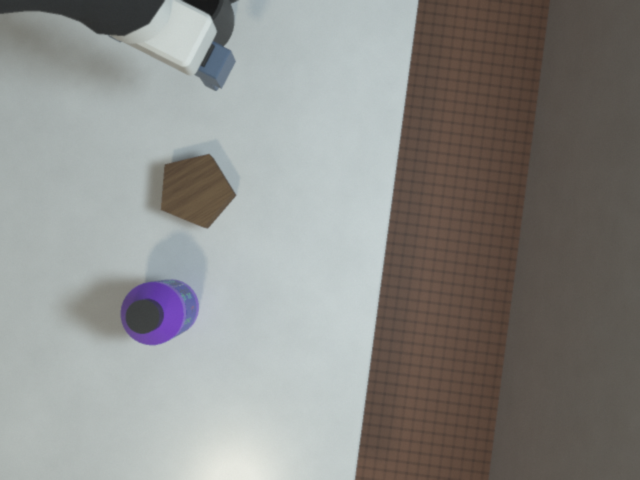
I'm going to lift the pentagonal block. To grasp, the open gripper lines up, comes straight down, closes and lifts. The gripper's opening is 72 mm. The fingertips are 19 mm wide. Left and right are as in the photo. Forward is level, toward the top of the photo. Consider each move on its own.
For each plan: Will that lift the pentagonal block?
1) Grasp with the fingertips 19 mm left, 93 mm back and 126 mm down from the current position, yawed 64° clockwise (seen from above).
Yes.
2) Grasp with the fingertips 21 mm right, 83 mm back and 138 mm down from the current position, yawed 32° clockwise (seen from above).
Yes.
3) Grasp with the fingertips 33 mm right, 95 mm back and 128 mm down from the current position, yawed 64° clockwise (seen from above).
No.
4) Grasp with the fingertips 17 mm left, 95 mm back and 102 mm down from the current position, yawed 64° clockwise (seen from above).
No.
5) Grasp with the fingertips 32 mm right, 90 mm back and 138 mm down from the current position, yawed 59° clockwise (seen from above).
No.
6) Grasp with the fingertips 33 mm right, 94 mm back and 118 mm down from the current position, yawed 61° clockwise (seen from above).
No.
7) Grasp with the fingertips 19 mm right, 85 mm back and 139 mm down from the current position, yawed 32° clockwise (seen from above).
Yes.
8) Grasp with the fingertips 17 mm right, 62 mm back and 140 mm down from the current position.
No.
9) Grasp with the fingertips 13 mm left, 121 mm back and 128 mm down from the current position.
Yes.
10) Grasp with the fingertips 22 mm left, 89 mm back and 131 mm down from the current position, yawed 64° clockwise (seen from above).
Yes.
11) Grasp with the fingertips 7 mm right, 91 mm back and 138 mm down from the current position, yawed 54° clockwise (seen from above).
No.
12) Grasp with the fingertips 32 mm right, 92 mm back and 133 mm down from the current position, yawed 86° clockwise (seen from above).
No.
